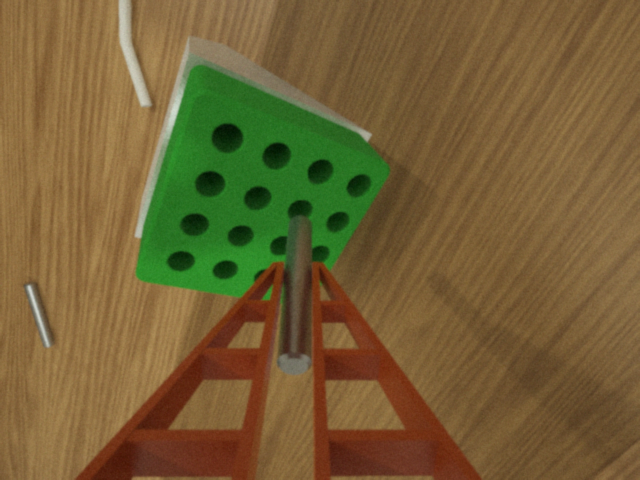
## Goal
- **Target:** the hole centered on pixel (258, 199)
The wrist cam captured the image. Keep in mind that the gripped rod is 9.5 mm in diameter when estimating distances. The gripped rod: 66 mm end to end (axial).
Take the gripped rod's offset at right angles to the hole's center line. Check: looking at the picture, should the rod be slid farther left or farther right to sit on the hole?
Farther left
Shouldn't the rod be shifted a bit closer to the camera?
Yes
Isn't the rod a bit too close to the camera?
No
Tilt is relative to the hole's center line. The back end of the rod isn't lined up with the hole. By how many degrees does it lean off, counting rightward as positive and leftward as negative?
-14°
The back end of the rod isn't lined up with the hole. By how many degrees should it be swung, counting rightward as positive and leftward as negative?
+14°
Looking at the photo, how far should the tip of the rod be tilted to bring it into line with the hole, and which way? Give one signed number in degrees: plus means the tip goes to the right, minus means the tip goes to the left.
-14°
